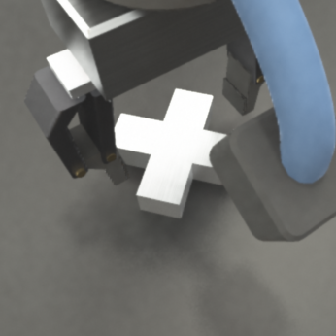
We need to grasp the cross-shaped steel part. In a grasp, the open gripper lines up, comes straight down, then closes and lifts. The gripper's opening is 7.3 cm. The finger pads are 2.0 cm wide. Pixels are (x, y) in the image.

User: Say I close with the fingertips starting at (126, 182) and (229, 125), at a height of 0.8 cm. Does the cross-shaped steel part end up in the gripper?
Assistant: Yes.
